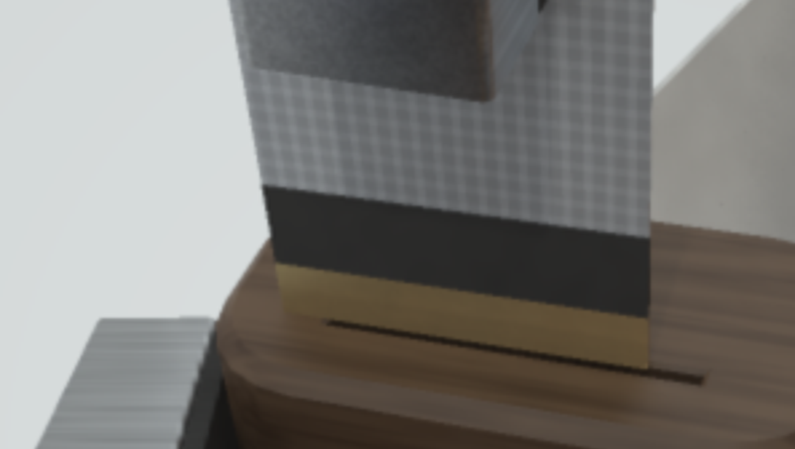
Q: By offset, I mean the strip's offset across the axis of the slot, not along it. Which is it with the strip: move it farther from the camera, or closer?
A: Move it closer to the camera, 1.0 mm.
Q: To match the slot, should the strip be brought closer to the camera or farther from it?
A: Closer
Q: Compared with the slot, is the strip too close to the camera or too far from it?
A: Too far
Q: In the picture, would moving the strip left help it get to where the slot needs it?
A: No
